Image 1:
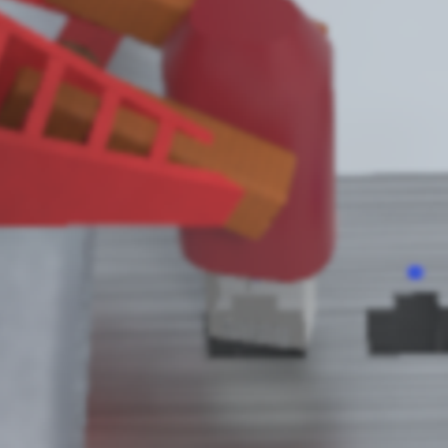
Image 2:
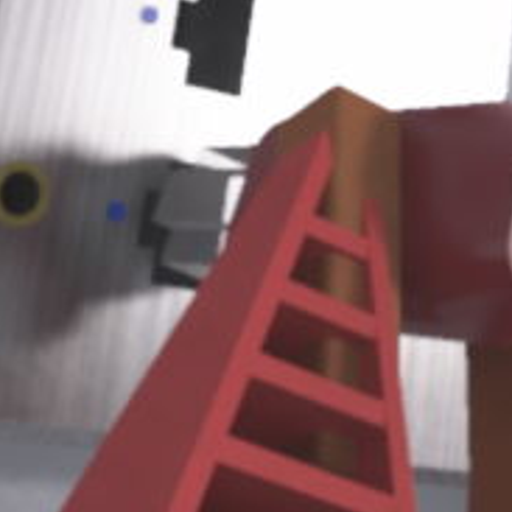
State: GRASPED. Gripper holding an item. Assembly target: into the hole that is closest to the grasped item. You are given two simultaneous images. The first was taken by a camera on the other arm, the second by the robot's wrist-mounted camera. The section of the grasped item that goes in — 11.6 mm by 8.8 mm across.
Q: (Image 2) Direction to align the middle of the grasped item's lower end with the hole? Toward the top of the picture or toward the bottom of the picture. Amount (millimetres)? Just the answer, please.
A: 1.0 mm down
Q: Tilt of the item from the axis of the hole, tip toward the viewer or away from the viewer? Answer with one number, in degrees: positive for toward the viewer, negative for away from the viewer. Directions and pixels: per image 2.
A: -1
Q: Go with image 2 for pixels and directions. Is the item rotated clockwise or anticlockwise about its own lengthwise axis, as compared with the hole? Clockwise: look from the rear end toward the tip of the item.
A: Clockwise
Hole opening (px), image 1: (254, 334)
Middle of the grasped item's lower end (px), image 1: (262, 321)
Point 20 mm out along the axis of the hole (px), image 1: (247, 227)
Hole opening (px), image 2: (191, 226)
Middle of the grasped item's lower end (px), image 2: (206, 215)
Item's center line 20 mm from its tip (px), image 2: (319, 217)
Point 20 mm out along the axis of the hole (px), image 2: (304, 229)
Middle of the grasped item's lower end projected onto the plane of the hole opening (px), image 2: (194, 215)
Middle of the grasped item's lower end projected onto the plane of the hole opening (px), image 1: (263, 334)
